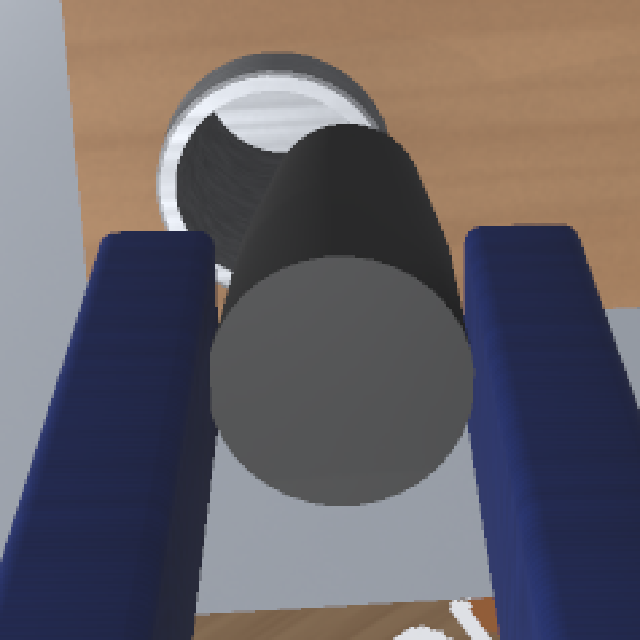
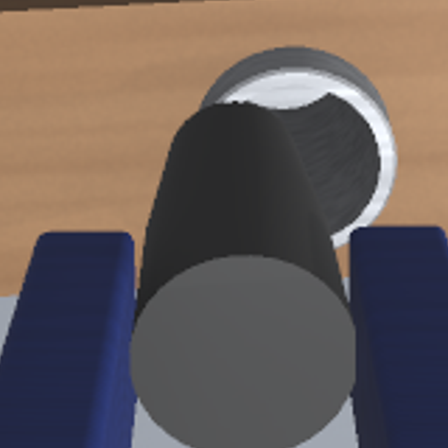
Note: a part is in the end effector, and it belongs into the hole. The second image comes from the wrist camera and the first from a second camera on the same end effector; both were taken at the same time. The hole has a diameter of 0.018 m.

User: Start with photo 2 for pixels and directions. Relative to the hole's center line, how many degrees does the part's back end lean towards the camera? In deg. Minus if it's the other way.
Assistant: 0

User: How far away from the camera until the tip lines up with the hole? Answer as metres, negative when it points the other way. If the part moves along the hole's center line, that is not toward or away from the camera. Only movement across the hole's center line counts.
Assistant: 0.0010

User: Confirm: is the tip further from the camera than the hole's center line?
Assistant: no
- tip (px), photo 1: (347,195)
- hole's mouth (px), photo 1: (275,187)
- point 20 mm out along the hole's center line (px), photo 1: (268,266)
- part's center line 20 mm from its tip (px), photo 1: (344,276)
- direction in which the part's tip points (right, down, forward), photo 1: [0.01, -0.21, 0.98]
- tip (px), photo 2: (232,161)
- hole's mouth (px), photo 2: (294,166)
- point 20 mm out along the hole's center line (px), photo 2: (302,252)
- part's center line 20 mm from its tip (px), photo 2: (237,247)
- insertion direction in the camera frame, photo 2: [-0.01, -0.31, 0.95]
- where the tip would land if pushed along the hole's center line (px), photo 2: (232,160)
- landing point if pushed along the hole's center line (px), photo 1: (347,194)
